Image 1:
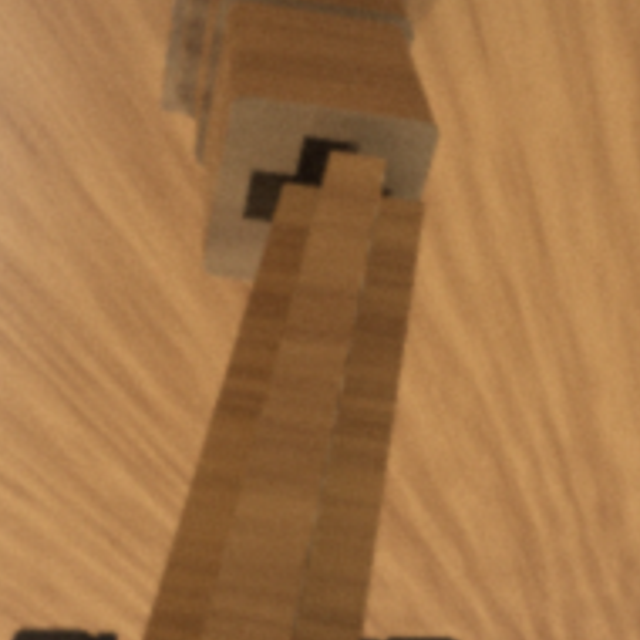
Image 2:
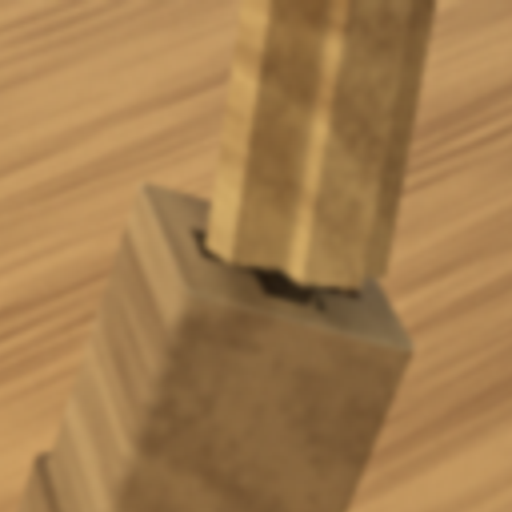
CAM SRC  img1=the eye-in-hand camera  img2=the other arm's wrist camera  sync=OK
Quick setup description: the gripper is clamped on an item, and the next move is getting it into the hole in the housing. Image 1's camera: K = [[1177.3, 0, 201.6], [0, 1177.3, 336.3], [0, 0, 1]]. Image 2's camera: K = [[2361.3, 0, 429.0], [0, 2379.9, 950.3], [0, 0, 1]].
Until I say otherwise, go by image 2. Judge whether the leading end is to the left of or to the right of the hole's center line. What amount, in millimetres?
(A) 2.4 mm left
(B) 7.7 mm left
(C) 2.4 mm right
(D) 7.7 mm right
C
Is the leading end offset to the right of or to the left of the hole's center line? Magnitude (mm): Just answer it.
right, 2.4 mm
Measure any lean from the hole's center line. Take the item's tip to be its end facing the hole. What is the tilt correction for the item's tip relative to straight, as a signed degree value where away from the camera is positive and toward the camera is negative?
+8°
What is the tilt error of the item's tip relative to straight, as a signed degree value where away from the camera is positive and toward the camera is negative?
-8°
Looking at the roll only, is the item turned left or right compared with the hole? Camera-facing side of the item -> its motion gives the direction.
right
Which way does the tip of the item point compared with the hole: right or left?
Right
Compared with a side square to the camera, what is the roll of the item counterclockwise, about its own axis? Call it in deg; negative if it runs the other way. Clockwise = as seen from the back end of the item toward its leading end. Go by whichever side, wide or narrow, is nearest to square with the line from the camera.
+26
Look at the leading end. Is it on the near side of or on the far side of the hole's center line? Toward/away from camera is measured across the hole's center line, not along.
near side
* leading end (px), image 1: [351, 214]
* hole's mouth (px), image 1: [316, 203]
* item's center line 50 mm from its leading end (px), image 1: [303, 428]
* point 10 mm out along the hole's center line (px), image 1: [321, 234]
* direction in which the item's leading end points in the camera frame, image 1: [0.22, -0.64, 0.74]
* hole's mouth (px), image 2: [276, 264]
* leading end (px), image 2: [296, 262]
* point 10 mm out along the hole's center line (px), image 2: [301, 195]
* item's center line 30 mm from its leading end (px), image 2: [335, 25]
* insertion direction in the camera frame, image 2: [-0.37, 0.75, 0.54]
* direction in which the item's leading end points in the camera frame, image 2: [-0.19, 0.87, 0.45]
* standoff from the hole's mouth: 3.0 mm
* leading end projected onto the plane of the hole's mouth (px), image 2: [288, 283]
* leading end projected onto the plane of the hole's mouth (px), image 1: [350, 205]
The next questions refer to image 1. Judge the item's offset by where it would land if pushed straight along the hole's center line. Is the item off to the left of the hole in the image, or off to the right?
It's off to the right.
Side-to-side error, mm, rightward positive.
5.3 mm
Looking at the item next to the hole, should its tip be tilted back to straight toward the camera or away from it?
Its tip should be tilted back away from the camera.
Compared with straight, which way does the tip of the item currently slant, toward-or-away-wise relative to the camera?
Toward the camera
